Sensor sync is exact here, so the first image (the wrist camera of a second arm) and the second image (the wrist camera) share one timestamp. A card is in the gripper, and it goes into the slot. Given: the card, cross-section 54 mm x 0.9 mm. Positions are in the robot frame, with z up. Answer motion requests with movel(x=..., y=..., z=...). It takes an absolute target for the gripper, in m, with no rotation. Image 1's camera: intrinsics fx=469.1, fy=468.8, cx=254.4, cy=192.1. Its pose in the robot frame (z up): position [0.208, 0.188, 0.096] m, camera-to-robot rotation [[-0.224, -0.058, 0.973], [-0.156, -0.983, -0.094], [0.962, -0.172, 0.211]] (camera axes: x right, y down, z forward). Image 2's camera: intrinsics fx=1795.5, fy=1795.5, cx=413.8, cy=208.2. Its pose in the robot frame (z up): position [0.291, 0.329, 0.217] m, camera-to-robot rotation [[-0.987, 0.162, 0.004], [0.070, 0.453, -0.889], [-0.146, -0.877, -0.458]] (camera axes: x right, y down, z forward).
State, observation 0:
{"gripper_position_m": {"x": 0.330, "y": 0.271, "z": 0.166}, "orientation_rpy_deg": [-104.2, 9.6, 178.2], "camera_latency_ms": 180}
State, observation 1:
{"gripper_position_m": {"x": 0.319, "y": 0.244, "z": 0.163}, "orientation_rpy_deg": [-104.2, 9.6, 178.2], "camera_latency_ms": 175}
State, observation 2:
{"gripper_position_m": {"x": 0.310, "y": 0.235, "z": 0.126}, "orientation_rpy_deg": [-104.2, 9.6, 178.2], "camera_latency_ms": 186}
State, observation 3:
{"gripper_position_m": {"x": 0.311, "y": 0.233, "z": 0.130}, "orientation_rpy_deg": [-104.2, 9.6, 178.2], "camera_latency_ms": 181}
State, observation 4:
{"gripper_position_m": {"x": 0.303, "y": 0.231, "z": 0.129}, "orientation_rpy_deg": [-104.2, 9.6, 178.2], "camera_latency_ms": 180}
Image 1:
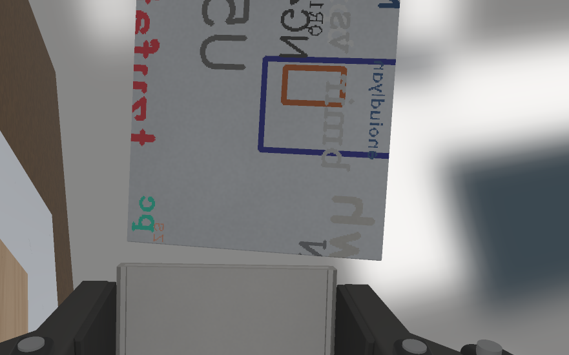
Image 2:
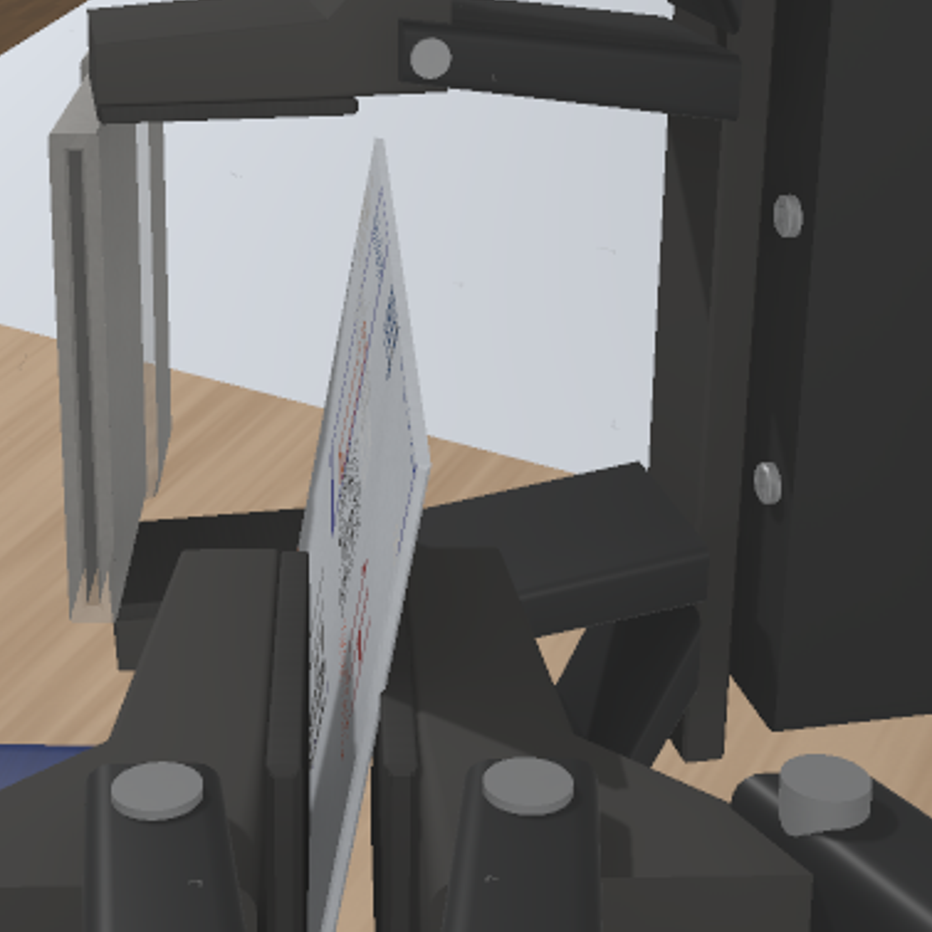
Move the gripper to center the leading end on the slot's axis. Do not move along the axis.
movel(x=0.331, y=0.231, z=0.129)
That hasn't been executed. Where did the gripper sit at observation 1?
{"x": 0.319, "y": 0.244, "z": 0.163}
